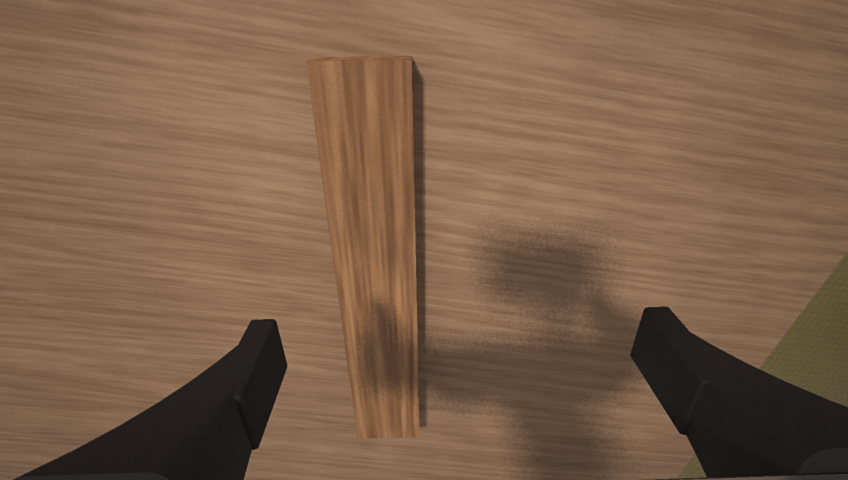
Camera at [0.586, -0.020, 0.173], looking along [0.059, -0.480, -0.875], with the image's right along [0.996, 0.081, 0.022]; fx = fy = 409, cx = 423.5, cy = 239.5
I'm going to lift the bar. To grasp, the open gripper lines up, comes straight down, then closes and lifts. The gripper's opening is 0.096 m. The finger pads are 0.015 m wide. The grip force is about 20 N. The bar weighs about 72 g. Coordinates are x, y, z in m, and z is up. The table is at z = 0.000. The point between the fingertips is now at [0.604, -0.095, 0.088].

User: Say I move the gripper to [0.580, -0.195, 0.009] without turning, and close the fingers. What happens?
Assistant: It's held firmly, and lifts cleanly.

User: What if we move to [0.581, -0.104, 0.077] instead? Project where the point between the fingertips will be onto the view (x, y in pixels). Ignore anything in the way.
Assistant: [379, 330]

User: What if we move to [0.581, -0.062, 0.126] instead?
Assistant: [360, 336]

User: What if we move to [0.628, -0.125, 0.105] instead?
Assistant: [539, 462]

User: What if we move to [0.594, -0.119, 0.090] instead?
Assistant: [418, 400]

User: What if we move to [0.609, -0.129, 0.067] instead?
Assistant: [455, 367]

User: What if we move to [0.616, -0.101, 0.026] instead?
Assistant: [471, 245]

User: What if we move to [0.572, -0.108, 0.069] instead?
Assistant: [353, 321]
